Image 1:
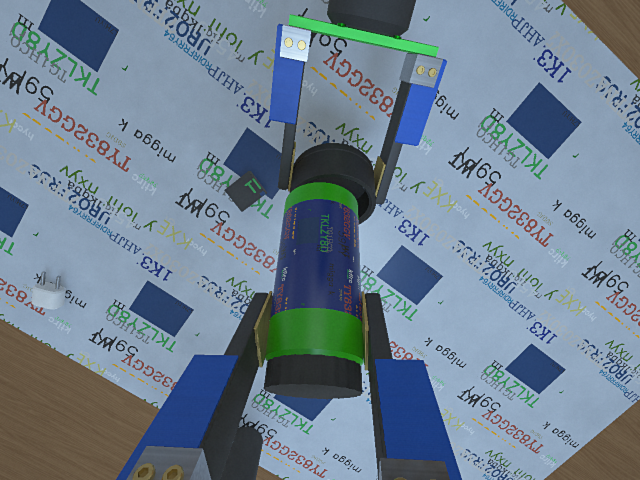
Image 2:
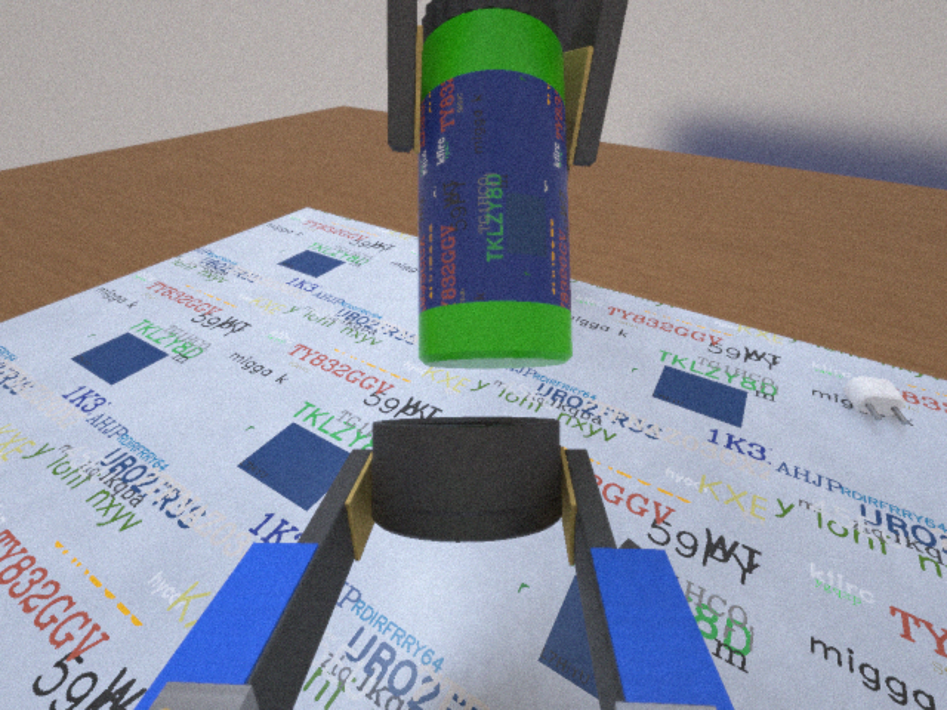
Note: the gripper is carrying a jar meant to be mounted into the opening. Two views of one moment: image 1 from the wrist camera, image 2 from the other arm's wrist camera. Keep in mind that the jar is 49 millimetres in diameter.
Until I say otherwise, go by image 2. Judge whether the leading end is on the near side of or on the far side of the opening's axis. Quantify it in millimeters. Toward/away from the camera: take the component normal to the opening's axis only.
20.8 mm to the near side

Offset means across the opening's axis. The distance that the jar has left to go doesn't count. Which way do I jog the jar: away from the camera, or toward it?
away

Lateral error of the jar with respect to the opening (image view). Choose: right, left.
Right

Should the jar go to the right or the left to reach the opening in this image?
The left

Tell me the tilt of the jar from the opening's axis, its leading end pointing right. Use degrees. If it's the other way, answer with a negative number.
0

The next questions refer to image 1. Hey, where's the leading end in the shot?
(321, 205)

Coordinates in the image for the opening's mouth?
(332, 205)

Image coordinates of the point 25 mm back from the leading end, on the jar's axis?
(320, 236)

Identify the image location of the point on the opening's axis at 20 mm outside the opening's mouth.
(331, 226)

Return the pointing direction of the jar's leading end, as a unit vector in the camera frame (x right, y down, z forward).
[0.04, -0.83, 0.55]

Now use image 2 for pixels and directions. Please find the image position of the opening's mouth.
(466, 420)

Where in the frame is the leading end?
(494, 364)

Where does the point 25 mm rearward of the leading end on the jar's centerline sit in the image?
(493, 287)

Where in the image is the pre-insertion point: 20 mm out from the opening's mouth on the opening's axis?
(465, 365)

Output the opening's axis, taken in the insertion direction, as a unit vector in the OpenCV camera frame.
[0.01, 1.00, -0.09]

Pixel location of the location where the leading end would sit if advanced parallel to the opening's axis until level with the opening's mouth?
(495, 423)

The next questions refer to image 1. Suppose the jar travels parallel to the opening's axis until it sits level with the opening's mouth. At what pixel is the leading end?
(322, 185)
